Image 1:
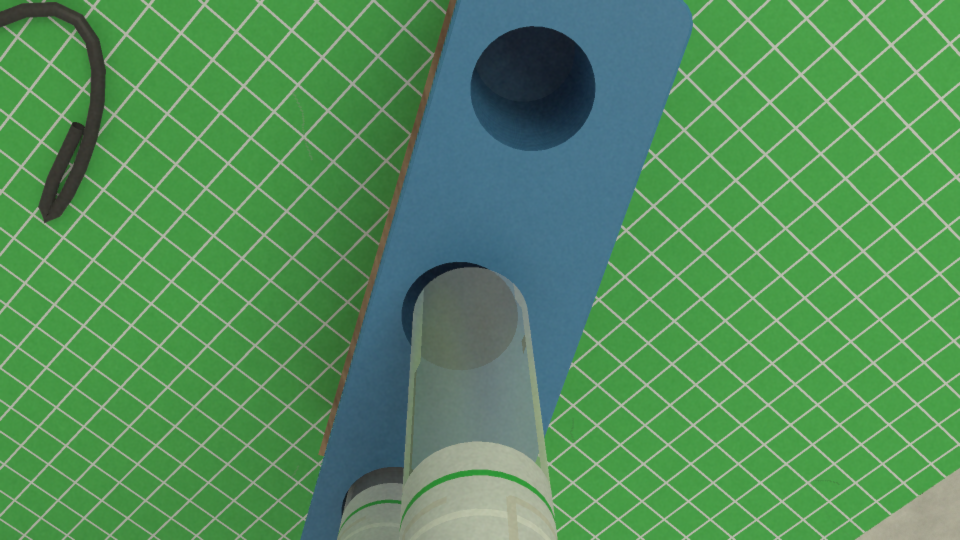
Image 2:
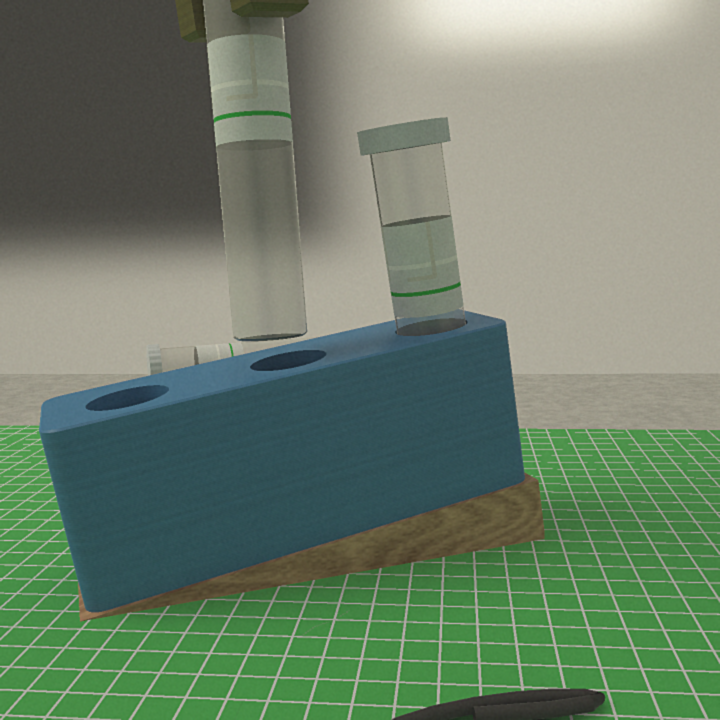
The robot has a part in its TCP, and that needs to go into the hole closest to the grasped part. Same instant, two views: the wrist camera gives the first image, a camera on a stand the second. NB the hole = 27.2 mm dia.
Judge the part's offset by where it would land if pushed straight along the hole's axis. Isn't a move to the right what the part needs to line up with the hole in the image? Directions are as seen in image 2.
Yes
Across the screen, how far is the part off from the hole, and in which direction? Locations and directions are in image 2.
4.5 mm to the left
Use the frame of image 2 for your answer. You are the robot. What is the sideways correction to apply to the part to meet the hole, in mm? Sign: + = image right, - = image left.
+4.5 mm
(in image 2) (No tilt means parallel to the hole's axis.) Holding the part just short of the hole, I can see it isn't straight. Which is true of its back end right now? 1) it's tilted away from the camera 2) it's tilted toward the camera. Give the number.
1
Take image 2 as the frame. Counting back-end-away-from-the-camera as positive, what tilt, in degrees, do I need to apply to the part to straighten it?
-5 degrees
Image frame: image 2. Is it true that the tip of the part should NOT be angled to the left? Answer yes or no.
yes
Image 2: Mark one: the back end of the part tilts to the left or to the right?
right
